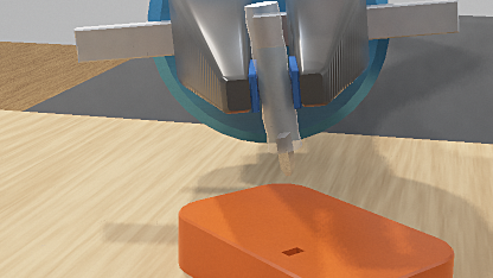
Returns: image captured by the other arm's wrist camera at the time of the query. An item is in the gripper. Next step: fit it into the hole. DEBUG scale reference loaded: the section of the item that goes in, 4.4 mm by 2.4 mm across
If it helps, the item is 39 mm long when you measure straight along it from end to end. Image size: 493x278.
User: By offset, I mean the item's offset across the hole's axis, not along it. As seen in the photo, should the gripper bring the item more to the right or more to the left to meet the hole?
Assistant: It should bring it more to the right.
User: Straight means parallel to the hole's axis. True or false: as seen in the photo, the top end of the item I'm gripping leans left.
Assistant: True
